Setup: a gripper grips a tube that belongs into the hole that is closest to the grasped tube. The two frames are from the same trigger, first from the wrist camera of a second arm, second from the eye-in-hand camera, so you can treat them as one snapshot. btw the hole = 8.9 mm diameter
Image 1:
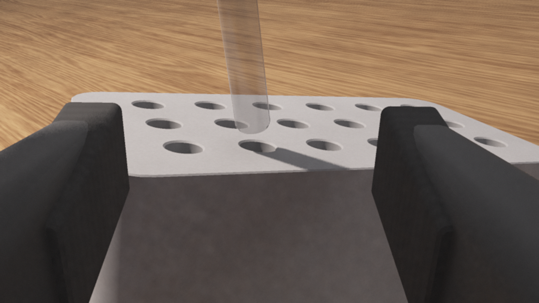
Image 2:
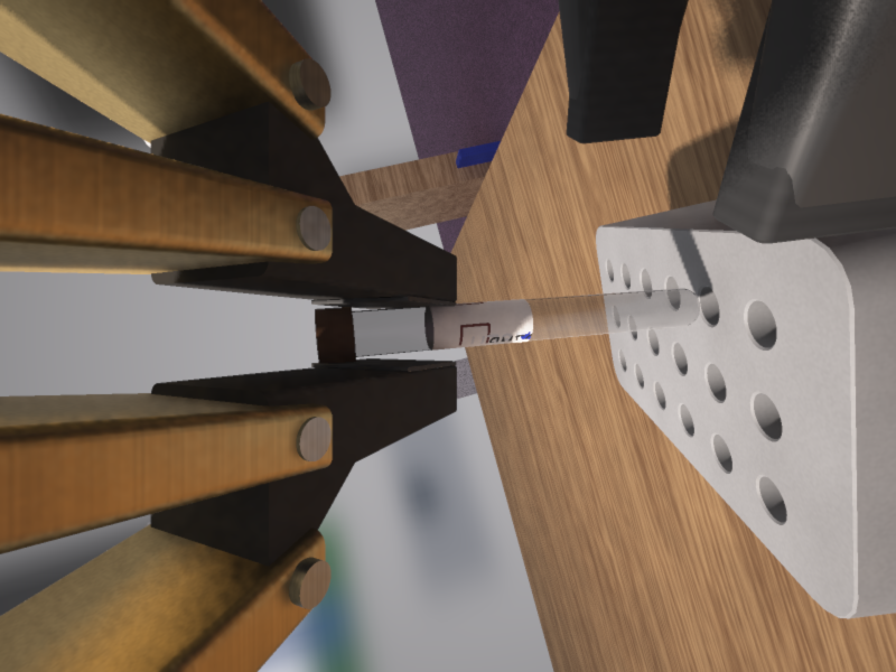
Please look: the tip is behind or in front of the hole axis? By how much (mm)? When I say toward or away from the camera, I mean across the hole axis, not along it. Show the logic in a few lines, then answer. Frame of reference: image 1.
Image 1: tip at (253, 125), hole at (257, 145)
Image 2: tip at (686, 307), hole at (707, 306)
Let g be the gap along the axis, d the offset away from image 1's camera, and s the offset to the right in image 1
s ≈ -1.7 mm
In image 1 it looks 4.6 mm out along the axis: 0.95 g + 0.3 d = 4.6
In image 2 it looks -0.7 mm across the axis (down is positive): 0.76 d - 0.65 s = -0.7
Solving: g = 5.6 mm, d = -2.4 mm
Final answer: 2.4 mm in front

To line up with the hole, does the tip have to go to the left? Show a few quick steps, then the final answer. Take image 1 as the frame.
Tip at (253, 125), hole at (257, 145)
Gap along the axis ≈ 5.6 mm
Pushed straight in, it lands at (250, 147)
Its miss has a component of 7.1 px to the left
Scale that way ≈ 4.14 px/mm
Offset = 7.1 / 4.14 = 1.7 mm
Final answer: no

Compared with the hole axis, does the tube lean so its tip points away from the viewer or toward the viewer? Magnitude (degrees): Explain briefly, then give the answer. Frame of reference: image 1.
If it were straight, the tube would be seen about 74° from end-on
It's seen about 57° from end-on
Its rear end leans 74 - 57 = 17° toward the viewer, so its tip points away from the viewer
Final answer: 17° away
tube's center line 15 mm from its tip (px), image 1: (245, 68)
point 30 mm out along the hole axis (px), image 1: (272, 21)
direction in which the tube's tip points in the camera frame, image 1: [0.10, 0.81, 0.58]
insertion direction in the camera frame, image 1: [-0.12, 0.94, 0.32]
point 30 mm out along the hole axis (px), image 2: (573, 333)
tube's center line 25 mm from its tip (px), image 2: (584, 315)
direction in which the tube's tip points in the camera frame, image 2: [0.97, -0.08, 0.24]
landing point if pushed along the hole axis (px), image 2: (713, 301)

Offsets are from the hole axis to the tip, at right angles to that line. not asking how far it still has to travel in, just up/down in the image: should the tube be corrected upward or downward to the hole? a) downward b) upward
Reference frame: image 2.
a

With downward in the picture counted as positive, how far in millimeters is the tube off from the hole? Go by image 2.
-0.7 mm
